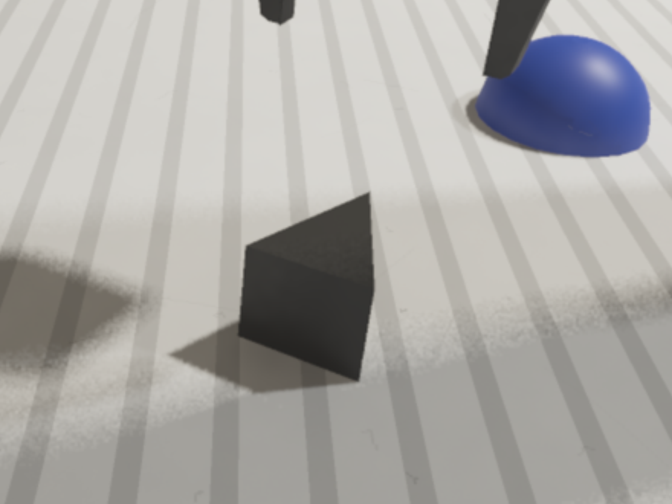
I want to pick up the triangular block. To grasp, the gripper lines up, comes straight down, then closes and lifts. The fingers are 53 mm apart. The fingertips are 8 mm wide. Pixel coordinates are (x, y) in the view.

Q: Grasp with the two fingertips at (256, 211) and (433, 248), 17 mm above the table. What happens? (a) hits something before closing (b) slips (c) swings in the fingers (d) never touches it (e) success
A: e
